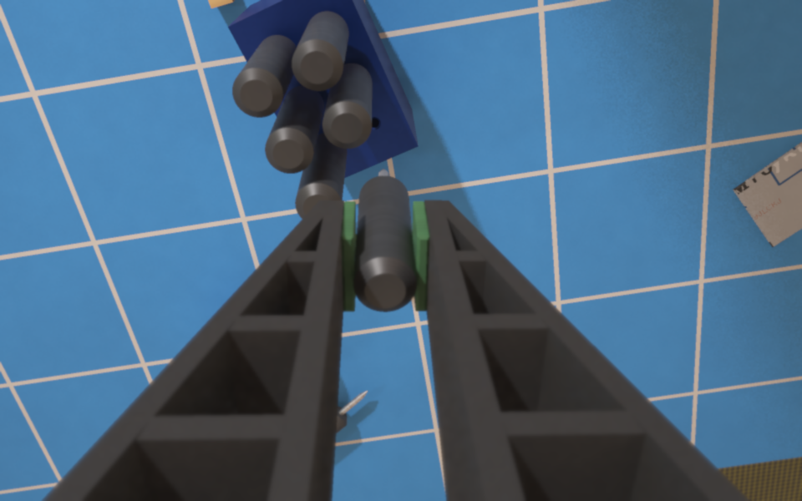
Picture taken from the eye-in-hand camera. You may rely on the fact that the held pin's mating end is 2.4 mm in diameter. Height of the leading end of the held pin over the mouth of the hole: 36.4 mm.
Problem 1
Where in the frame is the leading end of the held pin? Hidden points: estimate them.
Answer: (383, 169)
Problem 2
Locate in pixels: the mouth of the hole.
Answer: (374, 123)
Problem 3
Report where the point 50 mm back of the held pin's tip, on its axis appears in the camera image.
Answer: (385, 270)
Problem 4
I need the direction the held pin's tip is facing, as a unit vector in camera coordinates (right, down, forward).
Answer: [-0.03, -0.46, 0.89]
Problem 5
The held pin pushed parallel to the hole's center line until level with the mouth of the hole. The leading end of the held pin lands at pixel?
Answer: (382, 123)
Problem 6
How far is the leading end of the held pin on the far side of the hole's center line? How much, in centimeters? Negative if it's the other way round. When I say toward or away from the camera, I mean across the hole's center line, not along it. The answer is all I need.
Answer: 0.00
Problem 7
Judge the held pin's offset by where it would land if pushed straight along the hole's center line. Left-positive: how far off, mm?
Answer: -2.2 mm
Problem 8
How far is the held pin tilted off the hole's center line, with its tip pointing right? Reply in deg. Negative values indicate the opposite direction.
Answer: 0
